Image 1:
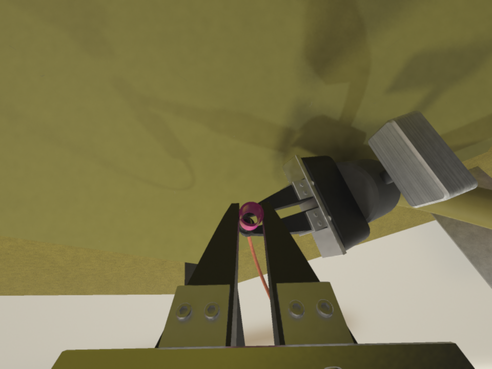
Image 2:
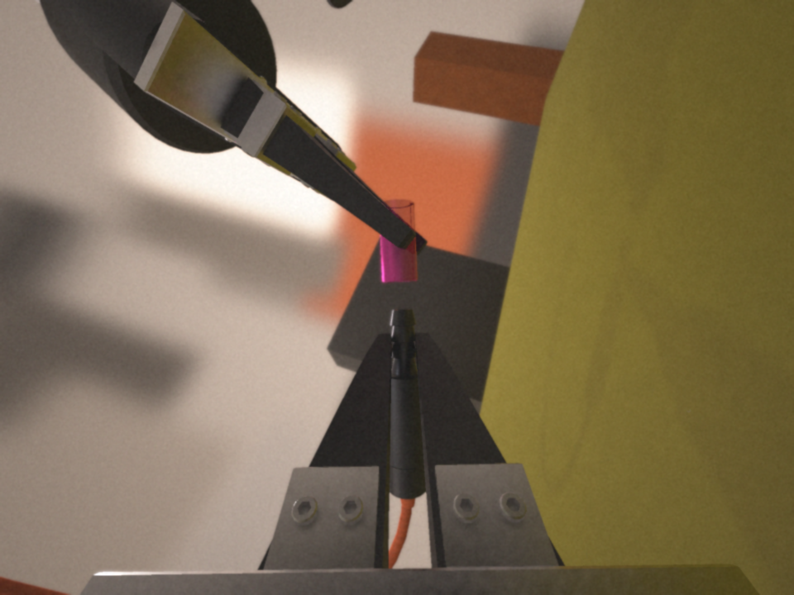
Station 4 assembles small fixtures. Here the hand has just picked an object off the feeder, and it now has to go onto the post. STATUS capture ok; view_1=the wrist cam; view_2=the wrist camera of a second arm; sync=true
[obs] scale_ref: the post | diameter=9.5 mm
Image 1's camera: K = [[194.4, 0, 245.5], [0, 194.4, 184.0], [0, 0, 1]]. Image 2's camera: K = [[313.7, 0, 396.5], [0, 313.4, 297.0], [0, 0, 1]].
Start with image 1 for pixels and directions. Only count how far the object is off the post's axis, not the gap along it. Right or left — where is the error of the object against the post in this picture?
Right
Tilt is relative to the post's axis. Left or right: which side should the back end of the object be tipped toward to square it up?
Left
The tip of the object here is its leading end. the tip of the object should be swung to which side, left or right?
right
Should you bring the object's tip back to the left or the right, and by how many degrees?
The right, 3°
